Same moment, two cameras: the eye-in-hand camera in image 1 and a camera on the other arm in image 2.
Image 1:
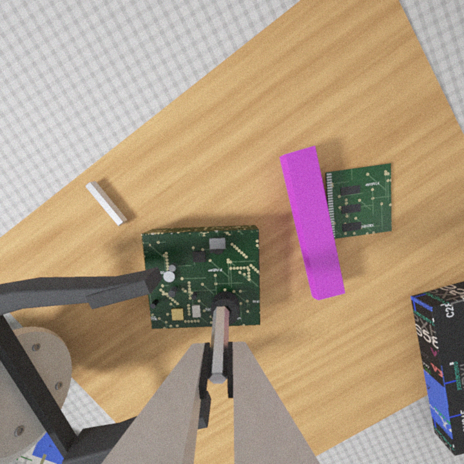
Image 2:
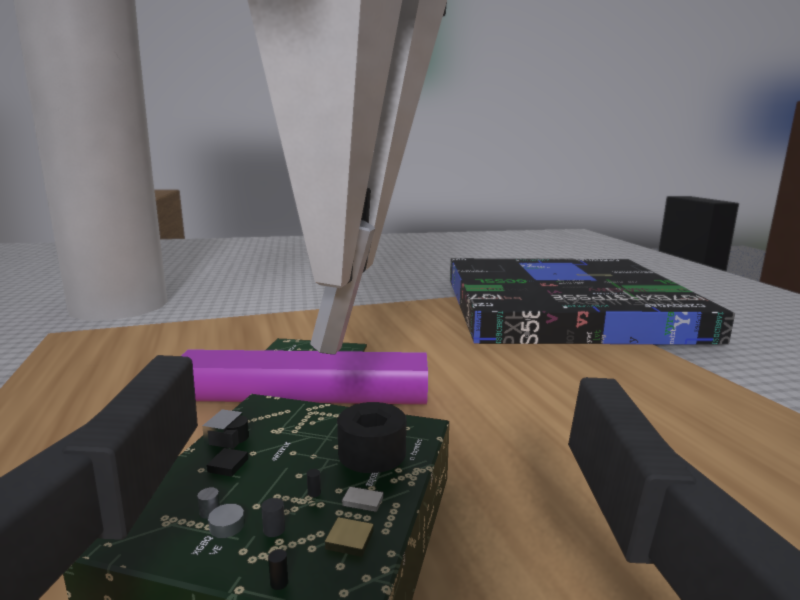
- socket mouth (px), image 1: x=225, y=312
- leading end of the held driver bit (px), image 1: x=221, y=310
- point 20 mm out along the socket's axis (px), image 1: x=224, y=331
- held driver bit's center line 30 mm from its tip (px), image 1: x=218, y=363
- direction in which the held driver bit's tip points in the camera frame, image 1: [0.00, -0.45, 0.89]
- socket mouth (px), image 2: x=371, y=417
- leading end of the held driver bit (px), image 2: x=325, y=347
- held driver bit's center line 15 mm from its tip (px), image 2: x=338, y=299
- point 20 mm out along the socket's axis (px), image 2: x=371, y=352
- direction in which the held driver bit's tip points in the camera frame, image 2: [-0.28, 0.89, 0.36]
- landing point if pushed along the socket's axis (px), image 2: x=327, y=413
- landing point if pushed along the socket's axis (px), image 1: x=222, y=294
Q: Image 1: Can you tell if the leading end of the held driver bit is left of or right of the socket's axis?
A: left
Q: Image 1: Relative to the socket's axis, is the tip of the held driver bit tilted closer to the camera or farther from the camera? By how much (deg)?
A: closer, 17°
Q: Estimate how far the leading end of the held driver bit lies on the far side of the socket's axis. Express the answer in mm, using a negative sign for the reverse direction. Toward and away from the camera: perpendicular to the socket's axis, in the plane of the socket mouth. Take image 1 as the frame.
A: -13
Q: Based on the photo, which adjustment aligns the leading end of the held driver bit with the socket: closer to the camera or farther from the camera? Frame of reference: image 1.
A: farther
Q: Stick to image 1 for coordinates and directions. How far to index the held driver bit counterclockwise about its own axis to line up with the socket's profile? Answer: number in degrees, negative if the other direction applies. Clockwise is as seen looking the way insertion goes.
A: 0
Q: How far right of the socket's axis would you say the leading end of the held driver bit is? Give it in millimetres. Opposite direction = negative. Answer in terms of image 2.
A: -13
